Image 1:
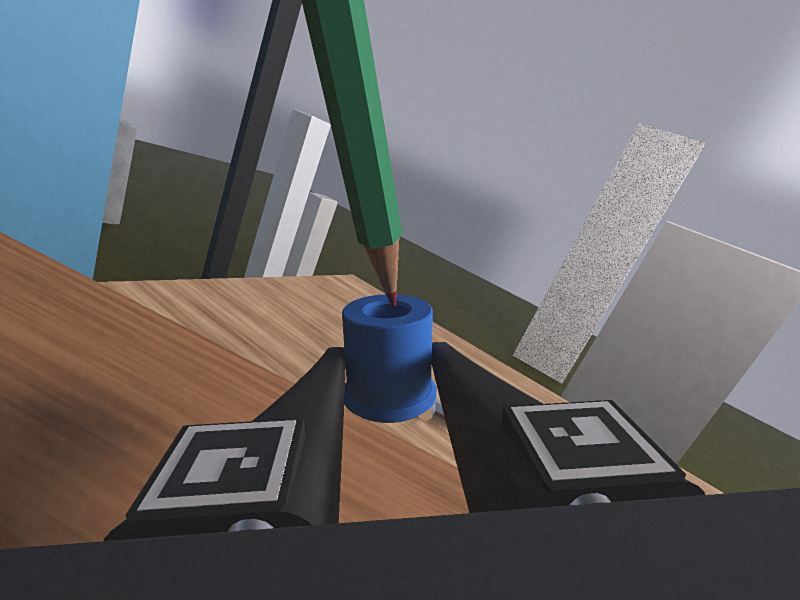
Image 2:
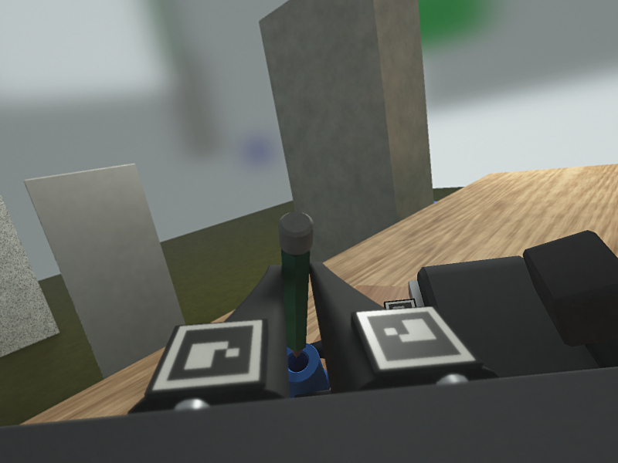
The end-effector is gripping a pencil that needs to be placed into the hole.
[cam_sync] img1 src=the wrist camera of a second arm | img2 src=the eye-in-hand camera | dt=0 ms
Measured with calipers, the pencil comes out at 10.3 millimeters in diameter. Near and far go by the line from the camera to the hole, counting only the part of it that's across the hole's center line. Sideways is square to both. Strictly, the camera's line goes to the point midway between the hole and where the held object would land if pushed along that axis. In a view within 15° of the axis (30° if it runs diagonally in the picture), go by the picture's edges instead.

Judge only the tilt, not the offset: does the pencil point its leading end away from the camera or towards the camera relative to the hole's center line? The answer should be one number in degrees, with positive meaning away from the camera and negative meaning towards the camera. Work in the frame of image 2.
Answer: 14

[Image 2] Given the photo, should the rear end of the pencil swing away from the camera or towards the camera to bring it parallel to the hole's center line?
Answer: Away

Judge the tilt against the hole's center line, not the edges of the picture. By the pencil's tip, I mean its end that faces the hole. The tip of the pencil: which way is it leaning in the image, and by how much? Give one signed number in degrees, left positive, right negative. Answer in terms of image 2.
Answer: 8°

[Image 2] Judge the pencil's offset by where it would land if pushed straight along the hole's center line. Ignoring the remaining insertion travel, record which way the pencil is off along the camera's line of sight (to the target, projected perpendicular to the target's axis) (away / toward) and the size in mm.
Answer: Away, 1.7 mm

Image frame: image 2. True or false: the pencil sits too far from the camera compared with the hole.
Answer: True
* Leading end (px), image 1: (393, 305)
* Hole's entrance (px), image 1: (387, 308)
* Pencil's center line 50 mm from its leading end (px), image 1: (350, 88)
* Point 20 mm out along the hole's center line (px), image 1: (385, 229)
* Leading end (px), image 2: (296, 357)
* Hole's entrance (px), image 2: (297, 361)
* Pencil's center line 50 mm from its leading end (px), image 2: (296, 308)
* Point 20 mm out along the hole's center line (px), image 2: (288, 338)
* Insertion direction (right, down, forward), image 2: [0.20, 0.76, 0.61]
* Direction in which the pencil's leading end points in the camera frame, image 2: [-0.02, 0.66, 0.75]
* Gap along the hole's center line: 0.6 mm
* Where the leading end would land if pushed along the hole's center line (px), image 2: (297, 358)
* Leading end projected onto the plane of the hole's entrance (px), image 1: (393, 308)
